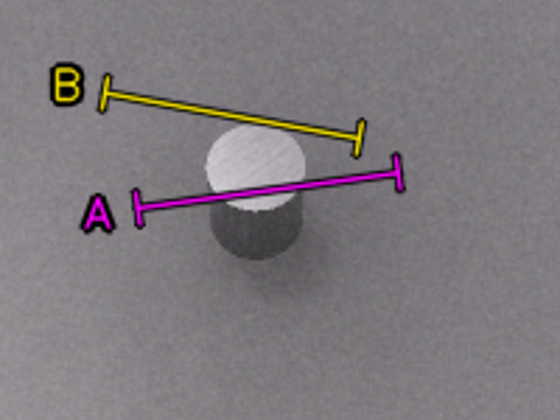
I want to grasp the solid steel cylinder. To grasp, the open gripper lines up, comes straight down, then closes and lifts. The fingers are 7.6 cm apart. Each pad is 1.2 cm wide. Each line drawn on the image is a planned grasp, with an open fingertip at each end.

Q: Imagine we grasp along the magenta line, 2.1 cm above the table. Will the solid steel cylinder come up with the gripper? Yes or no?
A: Yes
